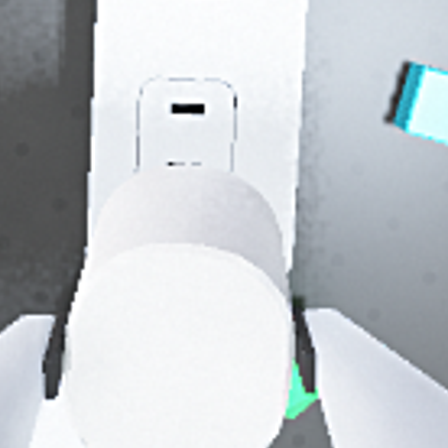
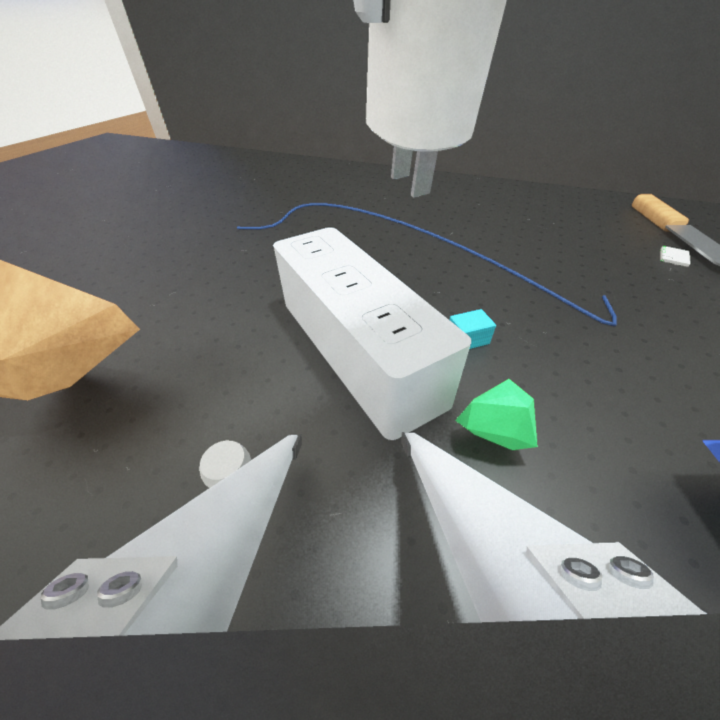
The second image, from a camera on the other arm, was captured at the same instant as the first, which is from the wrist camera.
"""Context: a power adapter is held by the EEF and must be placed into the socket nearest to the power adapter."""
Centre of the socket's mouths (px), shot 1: [185, 138]
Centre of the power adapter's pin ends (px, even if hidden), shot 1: [188, 226]
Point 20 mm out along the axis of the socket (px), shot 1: [187, 153]
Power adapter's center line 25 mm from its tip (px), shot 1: [183, 287]
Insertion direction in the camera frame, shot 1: [-0.03, -0.07, 1.00]
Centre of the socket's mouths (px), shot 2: [391, 322]
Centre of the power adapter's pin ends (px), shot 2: [409, 186]
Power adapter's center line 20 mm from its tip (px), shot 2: [419, 115]
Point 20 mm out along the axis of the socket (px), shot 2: [393, 286]
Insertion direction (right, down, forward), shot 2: [0.01, 0.70, 0.71]
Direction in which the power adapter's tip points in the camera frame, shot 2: [-0.02, 0.60, 0.80]
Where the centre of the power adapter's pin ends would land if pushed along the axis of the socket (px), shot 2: [397, 329]
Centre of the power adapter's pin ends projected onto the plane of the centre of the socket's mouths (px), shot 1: [183, 163]
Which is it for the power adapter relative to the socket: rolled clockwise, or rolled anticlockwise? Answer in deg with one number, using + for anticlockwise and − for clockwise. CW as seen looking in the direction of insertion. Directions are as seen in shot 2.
-4.3
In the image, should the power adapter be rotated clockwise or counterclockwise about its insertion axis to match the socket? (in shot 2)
counterclockwise
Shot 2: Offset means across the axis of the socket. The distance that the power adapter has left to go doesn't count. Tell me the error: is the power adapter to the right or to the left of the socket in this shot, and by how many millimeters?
To the right, 3.2 millimeters
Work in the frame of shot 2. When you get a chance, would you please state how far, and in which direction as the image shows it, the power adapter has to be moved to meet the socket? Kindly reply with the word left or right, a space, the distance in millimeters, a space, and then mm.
left 3.2 mm
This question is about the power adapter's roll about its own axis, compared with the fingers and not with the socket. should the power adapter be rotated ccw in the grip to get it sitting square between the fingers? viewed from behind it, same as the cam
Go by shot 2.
yes
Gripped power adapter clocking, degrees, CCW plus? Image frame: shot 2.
-7.7°
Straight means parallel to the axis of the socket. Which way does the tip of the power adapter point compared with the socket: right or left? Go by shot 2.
Left
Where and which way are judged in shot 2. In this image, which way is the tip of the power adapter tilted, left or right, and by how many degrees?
Left, 3.1 degrees
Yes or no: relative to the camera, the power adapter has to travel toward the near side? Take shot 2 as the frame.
No
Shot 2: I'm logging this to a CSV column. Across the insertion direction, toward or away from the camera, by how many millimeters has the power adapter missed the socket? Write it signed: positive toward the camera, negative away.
4.4
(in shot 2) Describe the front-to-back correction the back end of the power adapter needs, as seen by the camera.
Leaning away from the camera
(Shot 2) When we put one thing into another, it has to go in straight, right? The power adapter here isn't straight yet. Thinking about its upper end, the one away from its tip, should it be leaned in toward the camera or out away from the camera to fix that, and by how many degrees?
Out away from the camera, 7.4 degrees.
